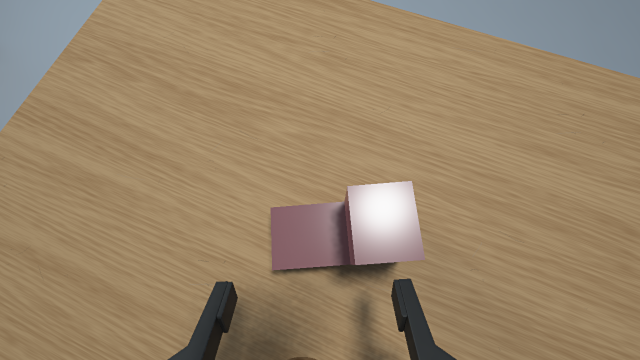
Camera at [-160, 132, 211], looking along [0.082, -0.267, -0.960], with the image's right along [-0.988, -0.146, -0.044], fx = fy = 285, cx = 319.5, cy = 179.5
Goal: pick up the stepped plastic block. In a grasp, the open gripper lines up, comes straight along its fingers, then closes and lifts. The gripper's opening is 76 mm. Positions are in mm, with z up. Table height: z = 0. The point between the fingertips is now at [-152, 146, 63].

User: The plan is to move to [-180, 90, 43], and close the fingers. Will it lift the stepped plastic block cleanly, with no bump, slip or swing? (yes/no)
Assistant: yes
